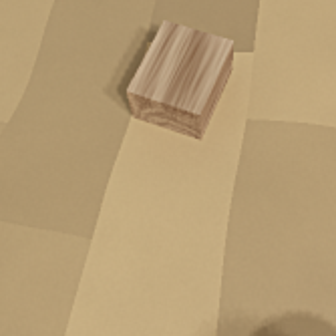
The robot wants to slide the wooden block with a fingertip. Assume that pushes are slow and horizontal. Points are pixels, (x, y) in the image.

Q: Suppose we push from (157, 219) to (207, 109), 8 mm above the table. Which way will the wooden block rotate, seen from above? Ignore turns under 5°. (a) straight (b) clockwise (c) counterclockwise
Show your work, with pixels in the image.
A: In the image, it goes mostly up.
The center of mass is at (182, 79).
The push's line passes right of the center of mass.
Pushing up, right of the center of mass, turns it counterclockwise.
Answer: c
